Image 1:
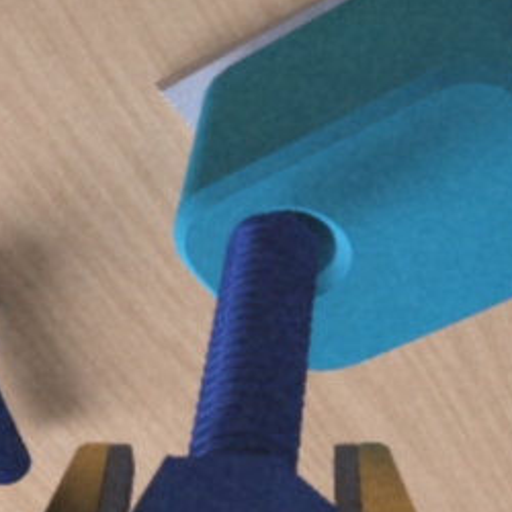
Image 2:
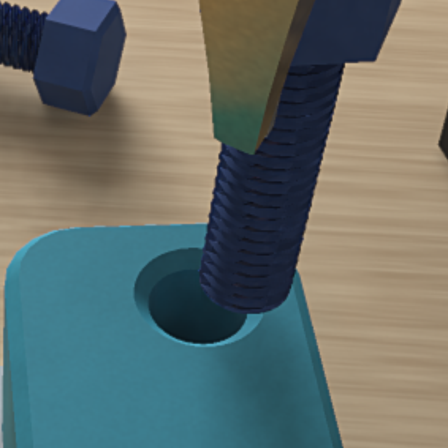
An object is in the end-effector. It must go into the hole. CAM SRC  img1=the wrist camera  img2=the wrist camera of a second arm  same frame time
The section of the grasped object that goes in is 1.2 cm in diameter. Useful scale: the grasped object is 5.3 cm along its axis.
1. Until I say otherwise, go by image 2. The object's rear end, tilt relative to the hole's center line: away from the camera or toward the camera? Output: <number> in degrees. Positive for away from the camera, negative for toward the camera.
1
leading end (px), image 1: (273, 245)
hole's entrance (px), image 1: (288, 255)
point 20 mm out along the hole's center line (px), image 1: (278, 363)
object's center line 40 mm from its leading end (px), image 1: (237, 496)
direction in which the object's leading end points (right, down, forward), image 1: [0.11, -0.50, 0.86]
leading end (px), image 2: (244, 281)
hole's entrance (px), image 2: (199, 295)
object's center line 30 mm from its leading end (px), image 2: (282, 96)
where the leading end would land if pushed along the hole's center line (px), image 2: (240, 301)
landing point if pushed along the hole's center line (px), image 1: (275, 226)
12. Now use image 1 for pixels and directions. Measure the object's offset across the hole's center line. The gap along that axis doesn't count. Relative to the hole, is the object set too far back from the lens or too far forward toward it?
Too far forward toward the lens, 5 mm.
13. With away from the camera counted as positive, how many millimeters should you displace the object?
5 mm
